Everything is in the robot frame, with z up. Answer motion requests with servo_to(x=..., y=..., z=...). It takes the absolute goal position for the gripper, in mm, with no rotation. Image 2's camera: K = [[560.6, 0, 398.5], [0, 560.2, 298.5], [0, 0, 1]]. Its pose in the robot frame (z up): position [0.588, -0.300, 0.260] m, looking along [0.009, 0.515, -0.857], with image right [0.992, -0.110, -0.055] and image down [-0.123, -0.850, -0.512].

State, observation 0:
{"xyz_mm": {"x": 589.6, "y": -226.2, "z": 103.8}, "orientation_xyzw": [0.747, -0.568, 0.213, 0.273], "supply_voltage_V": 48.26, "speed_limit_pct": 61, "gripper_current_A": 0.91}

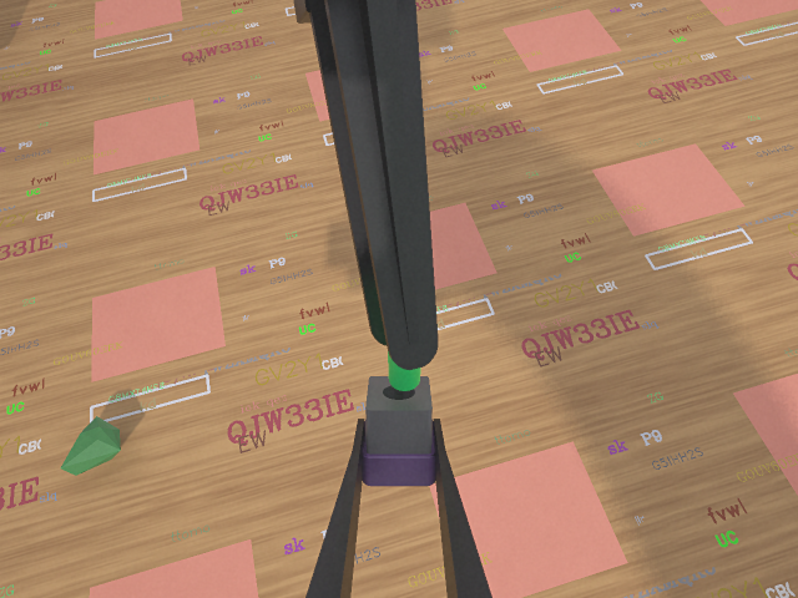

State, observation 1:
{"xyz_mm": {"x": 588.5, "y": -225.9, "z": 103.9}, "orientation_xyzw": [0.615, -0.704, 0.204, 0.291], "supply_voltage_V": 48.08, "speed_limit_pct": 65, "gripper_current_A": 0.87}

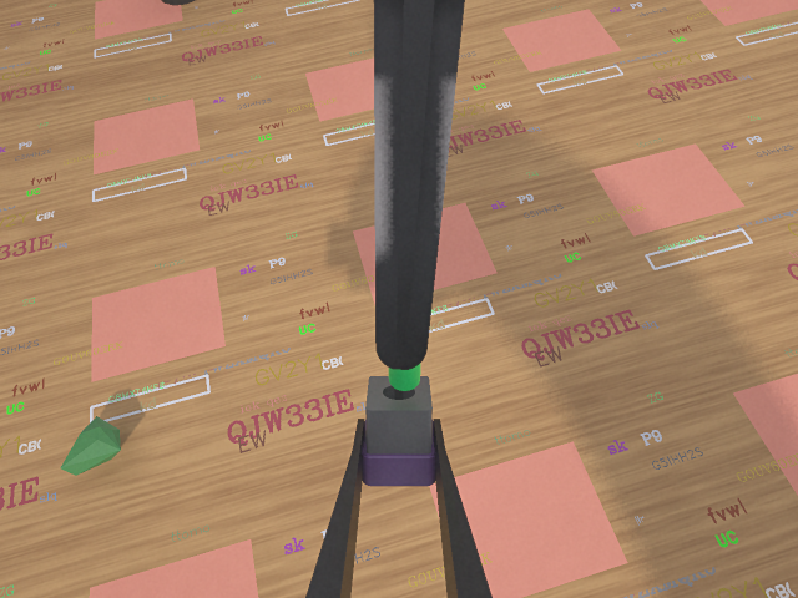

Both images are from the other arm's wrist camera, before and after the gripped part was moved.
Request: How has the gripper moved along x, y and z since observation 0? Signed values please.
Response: {"x": -1.1, "y": 0.3, "z": 0.1}
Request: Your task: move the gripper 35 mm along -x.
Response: servo_to(x=553.5, y=-225.9, z=103.9)
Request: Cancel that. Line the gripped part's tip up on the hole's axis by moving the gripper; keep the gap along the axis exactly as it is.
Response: servo_to(x=586.7, y=-225.6, z=104.0)
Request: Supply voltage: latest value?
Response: 48.08 V
